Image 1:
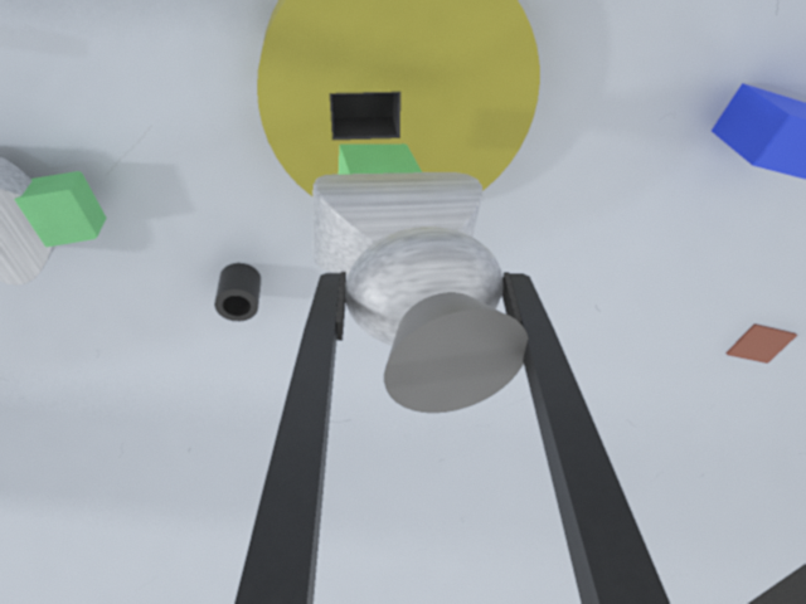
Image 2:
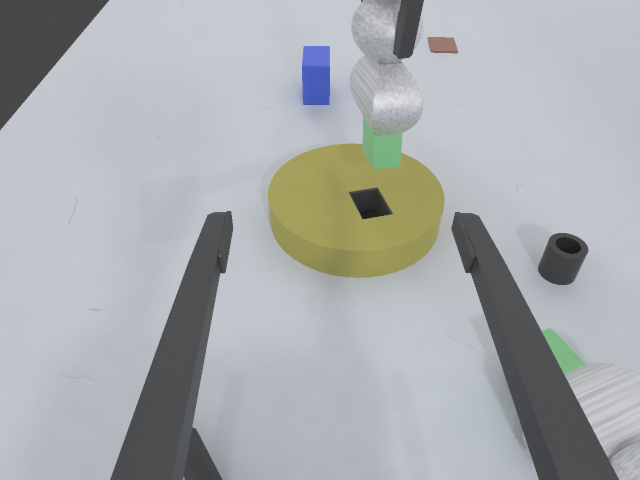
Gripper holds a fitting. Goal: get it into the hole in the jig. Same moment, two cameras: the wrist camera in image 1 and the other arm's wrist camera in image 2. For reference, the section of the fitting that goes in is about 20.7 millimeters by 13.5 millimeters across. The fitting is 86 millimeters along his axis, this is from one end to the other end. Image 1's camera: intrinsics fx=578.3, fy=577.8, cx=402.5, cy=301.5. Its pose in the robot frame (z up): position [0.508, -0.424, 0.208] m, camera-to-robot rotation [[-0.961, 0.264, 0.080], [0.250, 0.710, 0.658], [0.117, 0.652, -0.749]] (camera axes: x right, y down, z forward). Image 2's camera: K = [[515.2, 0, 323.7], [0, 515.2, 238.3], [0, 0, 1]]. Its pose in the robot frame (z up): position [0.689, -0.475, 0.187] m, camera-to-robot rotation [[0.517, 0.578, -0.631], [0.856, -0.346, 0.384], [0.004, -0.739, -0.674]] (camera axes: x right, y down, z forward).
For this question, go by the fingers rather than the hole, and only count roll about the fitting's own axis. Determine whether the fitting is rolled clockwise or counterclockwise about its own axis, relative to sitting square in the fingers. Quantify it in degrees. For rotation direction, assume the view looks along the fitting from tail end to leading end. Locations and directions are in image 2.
5° clockwise

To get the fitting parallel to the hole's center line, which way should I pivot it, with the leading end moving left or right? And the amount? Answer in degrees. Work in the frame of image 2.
2° left

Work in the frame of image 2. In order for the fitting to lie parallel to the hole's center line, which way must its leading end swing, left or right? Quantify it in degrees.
2° left

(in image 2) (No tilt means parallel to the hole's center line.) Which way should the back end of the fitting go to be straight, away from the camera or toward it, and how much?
Toward the camera, 7 degrees.

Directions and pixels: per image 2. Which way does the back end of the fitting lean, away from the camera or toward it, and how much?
Away from the camera, 7 degrees.

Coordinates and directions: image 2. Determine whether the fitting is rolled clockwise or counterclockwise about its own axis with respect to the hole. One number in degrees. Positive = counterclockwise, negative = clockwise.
-5

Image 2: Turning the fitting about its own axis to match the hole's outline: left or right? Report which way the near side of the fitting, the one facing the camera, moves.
Right
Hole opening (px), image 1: (365, 116)
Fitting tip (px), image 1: (371, 163)
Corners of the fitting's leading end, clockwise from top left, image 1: (340, 144), (404, 143), (400, 181), (339, 182)
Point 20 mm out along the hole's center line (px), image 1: (370, 142)
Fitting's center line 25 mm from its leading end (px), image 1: (389, 205)
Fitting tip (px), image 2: (380, 159)
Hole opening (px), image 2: (370, 202)
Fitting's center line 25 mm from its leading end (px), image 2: (382, 110)
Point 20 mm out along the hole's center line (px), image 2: (372, 171)
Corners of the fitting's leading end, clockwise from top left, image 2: (363, 151), (387, 149), (399, 166), (373, 169)
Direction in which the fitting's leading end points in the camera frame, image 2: [0.02, 0.82, 0.58]
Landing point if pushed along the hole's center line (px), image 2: (376, 201)
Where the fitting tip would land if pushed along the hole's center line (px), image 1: (365, 126)

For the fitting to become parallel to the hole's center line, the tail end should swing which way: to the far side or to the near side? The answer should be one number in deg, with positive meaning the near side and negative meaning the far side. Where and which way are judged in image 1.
1
